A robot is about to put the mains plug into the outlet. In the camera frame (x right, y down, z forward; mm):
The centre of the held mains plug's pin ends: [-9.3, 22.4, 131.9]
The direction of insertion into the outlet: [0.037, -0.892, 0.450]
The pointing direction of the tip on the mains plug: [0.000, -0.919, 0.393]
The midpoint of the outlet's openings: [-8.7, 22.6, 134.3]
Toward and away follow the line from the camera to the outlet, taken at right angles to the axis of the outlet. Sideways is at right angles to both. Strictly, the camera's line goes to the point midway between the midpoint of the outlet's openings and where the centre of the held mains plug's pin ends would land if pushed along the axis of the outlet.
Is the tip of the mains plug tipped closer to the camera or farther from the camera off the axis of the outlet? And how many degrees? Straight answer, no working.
3 degrees closer
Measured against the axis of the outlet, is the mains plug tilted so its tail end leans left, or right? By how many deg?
2 degrees right
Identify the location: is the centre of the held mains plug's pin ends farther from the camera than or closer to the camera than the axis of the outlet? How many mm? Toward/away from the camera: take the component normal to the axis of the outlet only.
2.1 mm closer
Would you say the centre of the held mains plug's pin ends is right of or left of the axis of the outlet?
left
